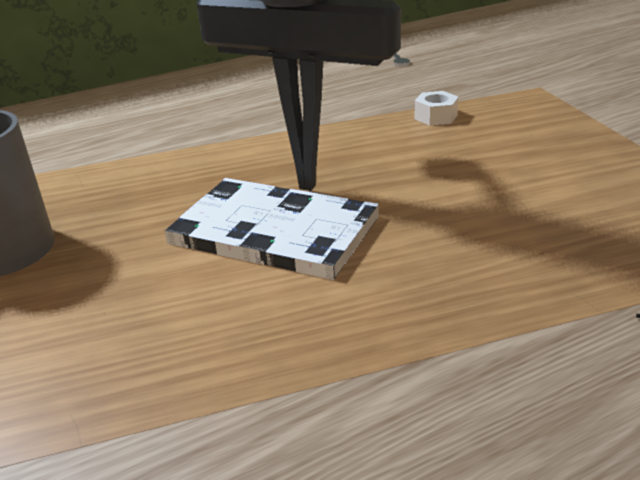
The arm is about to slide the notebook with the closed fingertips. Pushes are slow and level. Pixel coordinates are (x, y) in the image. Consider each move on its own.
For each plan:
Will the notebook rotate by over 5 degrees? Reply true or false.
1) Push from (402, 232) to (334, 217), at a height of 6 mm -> true
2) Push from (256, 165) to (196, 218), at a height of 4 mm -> true
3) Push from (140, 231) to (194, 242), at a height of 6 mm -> true
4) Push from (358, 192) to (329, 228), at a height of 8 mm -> true
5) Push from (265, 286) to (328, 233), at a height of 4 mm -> true
